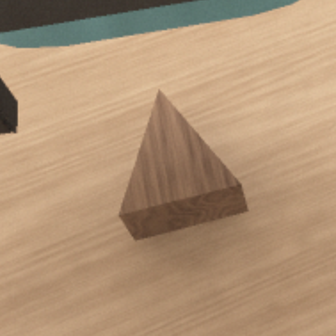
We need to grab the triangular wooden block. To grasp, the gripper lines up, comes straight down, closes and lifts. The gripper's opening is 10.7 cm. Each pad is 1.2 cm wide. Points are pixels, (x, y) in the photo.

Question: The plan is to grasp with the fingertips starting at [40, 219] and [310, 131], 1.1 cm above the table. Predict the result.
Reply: It's held firmly, and lifts cleanly.
